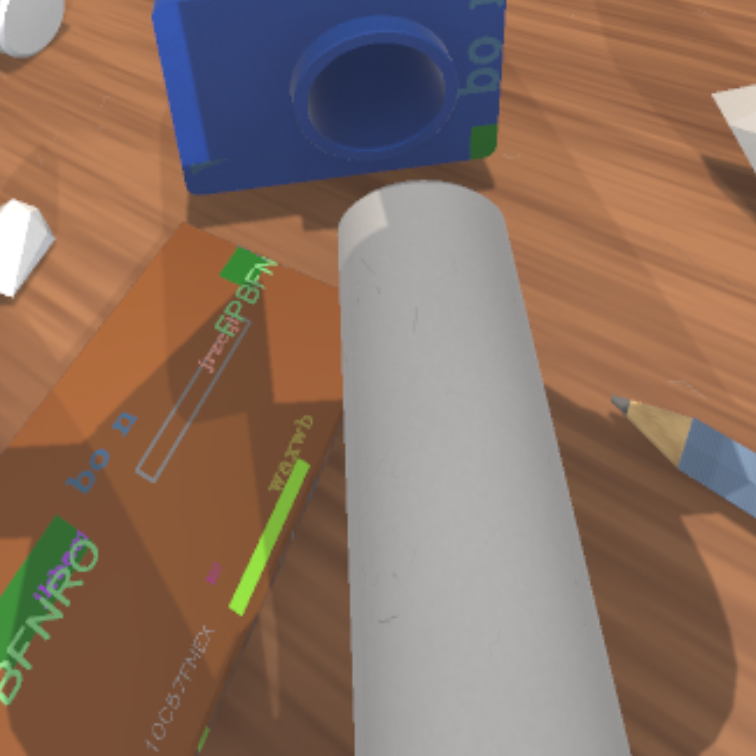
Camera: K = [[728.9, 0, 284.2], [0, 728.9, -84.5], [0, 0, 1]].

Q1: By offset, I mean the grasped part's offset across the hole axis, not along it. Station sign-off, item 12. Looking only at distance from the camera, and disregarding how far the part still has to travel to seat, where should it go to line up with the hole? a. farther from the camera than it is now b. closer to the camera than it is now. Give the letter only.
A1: b
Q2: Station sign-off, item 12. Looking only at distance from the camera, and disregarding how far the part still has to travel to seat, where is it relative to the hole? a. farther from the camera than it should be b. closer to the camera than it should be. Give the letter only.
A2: a
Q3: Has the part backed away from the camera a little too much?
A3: Yes
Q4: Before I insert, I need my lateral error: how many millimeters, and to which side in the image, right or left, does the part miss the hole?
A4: 0.9 mm, right
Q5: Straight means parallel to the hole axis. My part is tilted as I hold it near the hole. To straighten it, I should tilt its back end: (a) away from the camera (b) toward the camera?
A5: b
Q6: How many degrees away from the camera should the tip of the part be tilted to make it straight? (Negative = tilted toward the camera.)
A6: 7°
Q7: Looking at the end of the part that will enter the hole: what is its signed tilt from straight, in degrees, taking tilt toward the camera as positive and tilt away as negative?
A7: 7°
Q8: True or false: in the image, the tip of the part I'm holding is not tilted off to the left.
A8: True
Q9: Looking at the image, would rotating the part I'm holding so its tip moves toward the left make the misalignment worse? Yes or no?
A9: No
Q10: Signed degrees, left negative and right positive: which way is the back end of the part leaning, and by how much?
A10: -9°
